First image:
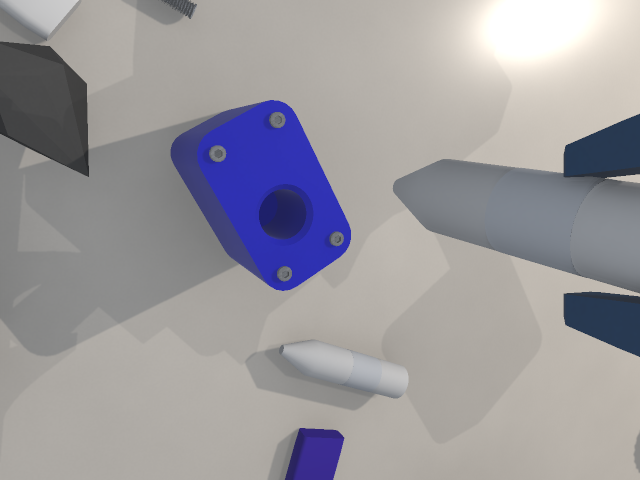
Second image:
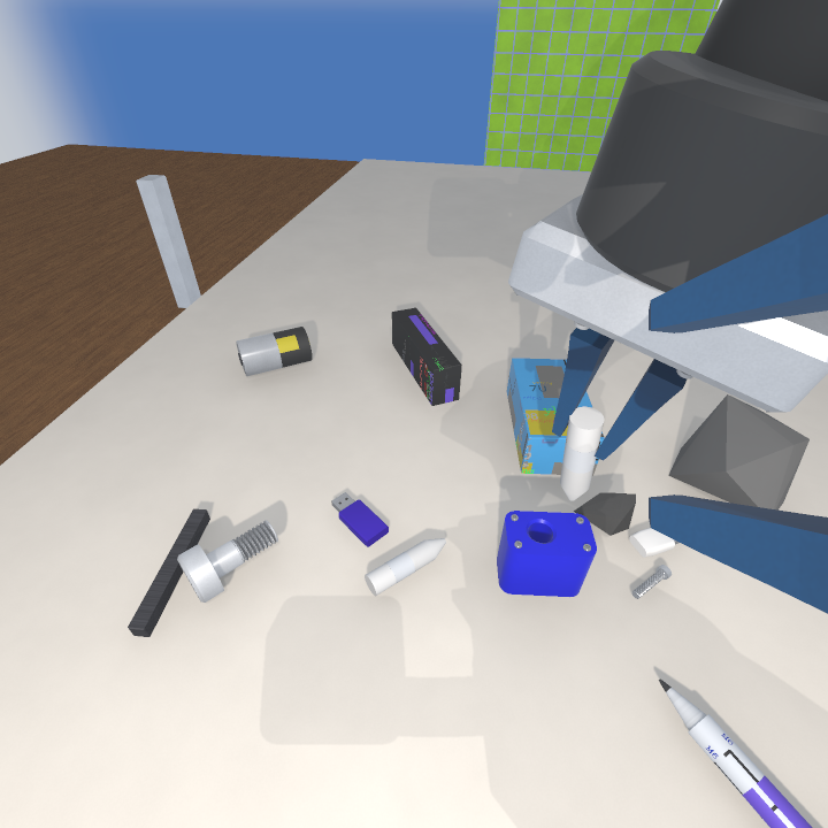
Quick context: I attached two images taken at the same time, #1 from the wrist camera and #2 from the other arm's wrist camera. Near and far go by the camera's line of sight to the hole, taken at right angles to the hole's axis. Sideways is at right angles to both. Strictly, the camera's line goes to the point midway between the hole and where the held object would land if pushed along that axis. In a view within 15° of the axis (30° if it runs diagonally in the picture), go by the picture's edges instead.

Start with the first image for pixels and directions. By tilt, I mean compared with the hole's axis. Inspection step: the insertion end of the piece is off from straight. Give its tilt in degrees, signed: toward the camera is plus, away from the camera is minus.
7.7°
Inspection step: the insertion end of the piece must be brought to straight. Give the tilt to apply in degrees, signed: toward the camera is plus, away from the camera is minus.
-7.7°
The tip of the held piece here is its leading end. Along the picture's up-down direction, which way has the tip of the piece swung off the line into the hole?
Upward
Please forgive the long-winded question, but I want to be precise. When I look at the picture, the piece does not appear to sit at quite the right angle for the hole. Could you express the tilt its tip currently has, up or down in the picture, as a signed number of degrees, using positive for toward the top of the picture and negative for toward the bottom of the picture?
+2.2°
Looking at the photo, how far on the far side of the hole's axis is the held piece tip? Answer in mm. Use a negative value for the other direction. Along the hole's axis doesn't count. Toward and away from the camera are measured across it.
5.1
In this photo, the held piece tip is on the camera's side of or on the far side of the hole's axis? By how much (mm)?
far side, 5.1 mm
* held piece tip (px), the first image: [399, 186]
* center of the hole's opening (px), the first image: [285, 215]
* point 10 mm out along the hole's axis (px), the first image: [299, 220]
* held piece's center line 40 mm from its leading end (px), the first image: [598, 228]
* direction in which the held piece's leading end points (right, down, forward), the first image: [-0.52, -0.22, 0.82]
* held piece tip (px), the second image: [571, 498]
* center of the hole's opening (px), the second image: [541, 531]
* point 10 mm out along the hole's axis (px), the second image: [544, 519]
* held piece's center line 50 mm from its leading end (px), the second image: [585, 424]
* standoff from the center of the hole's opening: 42.0 mm
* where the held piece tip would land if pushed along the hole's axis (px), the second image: [554, 549]
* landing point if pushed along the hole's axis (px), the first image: [311, 175]
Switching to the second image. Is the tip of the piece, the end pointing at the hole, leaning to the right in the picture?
Yes
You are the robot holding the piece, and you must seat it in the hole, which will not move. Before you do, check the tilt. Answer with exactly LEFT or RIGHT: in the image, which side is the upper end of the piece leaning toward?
LEFT
